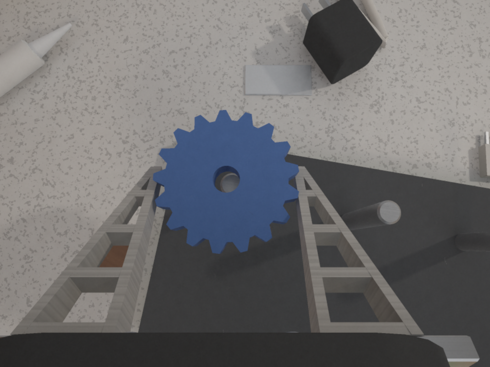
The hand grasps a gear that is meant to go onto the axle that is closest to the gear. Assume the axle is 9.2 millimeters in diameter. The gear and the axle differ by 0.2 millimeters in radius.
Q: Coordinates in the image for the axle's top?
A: [232, 184]

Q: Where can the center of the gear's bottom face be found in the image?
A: [227, 183]

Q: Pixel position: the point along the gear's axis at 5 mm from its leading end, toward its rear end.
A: [227, 181]

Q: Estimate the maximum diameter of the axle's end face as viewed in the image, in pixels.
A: 20

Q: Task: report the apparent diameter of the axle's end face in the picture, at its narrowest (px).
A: 19

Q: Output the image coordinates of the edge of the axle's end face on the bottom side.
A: [231, 194]

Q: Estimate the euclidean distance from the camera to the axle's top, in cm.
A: 13.1 cm

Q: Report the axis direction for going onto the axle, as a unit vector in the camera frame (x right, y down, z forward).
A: [0.00, 0.18, 0.98]

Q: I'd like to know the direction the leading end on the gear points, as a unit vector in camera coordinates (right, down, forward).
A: [0.00, 0.18, 0.98]

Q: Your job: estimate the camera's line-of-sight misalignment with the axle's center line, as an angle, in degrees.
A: 11

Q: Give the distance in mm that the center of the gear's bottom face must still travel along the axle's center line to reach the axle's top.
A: Can't tell exactly when looking along the axis: probably 0 to 10 mm. A side view would settle it.

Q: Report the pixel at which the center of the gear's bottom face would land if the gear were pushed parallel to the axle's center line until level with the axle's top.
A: [227, 184]

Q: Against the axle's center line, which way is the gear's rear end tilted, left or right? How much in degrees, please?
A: 0°
